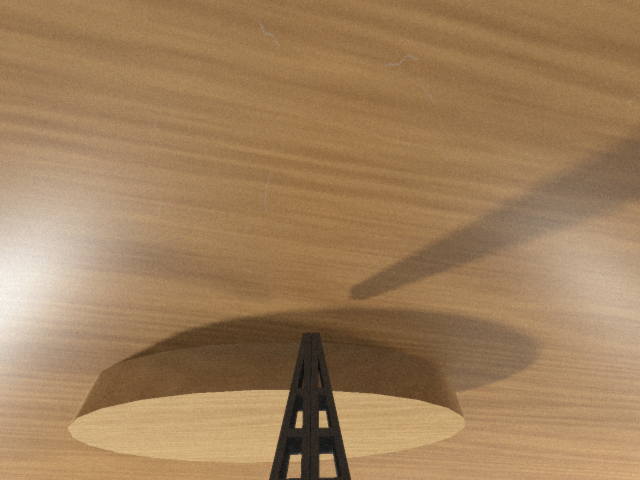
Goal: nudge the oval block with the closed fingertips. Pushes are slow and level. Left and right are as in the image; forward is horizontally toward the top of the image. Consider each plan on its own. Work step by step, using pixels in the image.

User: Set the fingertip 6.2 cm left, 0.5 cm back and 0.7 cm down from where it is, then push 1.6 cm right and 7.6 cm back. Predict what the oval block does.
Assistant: Center of mass: [270, 408]
Path: [167, 331] to [235, 409]
Looking along the push, its line passes 2.6 cm right of the center of mass.
Pushing on the right turns it counterclockwise.
Answer: It slides, and turns counterclockwise by about 25° (seen from above).

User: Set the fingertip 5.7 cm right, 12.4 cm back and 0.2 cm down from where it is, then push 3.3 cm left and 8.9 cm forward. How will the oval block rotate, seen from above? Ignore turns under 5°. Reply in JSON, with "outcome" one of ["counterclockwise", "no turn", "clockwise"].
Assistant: Center of mass: [270, 408]
Path: [401, 444] to [361, 376]
Looking along the push, its line passes 5.4 cm right of the center of mass.
Pushing on the right turns it counterclockwise.
Answer: {"outcome": "counterclockwise"}

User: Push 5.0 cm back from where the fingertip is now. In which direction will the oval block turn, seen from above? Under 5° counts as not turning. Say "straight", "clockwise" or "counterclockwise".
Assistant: Center of mass: [270, 408]
Path: [311, 338] to [314, 396]
Looking along the push, its line passes 2.3 cm left of the center of mass.
Pushing on the left turns it clockwise.
Answer: clockwise

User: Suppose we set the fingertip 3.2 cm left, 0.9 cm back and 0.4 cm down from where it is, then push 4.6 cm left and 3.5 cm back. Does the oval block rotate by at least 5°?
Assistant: Center of mass: [270, 408]
Path: [237, 343] to [155, 385]
Looking along the push, its line passes 5.0 cm right of the center of mass.
Pushing on the right turns it counterclockwise.
Answer: Yes.

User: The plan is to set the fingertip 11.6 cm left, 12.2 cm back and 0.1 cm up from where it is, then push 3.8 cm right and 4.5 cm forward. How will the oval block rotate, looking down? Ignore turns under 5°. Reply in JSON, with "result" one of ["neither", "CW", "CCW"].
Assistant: Center of mass: [270, 408]
Path: [132, 453] to [172, 423]
Looking along the push, its line passes 3.4 cm left of the center of mass.
Pushing on the left turns it clockwise.
Answer: {"result": "CW"}
